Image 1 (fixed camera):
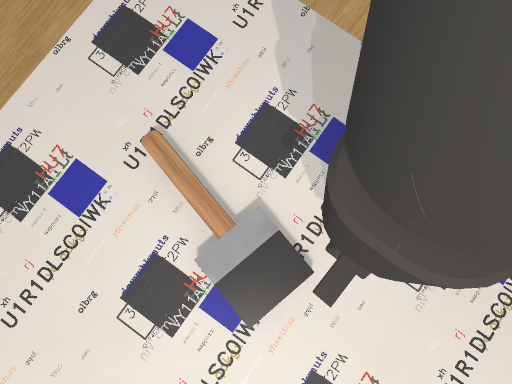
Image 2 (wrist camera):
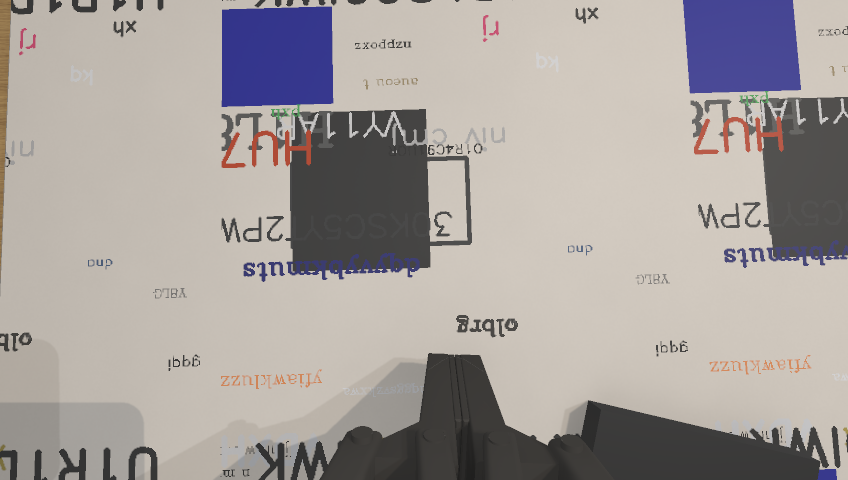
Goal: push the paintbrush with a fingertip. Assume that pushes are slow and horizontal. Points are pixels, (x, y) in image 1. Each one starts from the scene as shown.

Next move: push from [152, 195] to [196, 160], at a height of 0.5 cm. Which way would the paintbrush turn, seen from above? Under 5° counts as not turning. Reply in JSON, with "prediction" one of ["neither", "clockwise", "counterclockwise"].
{"prediction": "clockwise"}

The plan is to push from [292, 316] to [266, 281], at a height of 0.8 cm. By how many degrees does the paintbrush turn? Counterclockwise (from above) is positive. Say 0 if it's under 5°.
0

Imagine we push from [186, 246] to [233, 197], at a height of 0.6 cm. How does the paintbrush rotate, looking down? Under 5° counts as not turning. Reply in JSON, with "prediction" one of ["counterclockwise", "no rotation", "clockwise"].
{"prediction": "clockwise"}

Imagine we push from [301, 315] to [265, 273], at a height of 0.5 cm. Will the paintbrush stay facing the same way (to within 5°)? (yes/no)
yes

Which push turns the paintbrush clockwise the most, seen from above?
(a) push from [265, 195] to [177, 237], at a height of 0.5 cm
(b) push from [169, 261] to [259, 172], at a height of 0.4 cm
(b)
